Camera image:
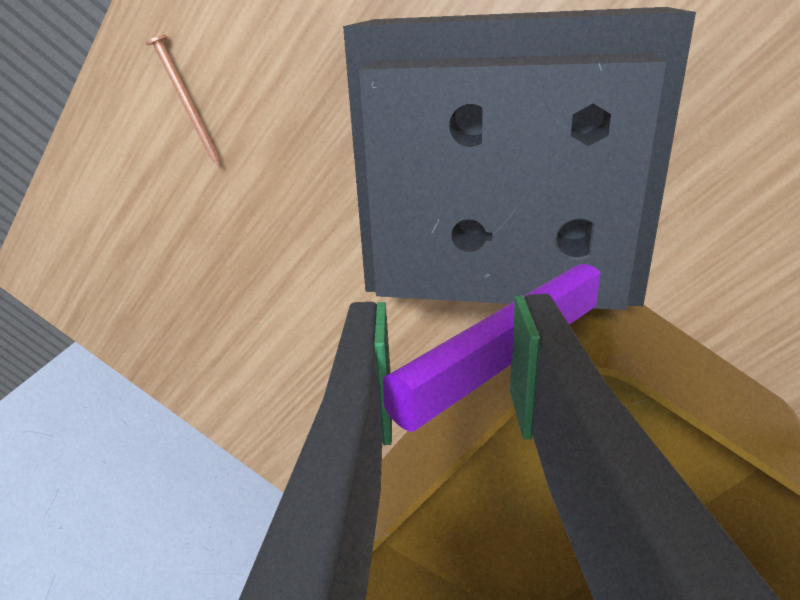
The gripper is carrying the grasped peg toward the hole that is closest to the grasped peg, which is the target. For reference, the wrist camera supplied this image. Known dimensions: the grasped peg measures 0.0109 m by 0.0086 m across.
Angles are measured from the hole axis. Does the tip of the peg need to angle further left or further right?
Further left

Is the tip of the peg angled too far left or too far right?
Too far right
